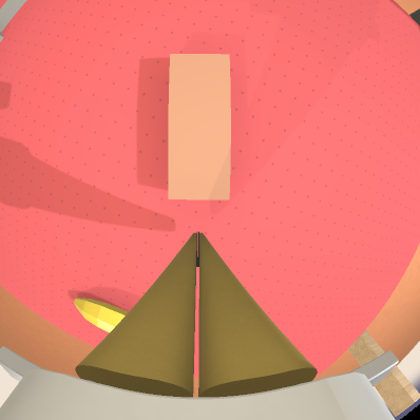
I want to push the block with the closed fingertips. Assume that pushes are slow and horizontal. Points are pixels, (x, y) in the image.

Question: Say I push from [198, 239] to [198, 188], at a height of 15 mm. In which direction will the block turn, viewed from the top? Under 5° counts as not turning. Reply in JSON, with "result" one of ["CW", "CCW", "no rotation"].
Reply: {"result": "no rotation"}
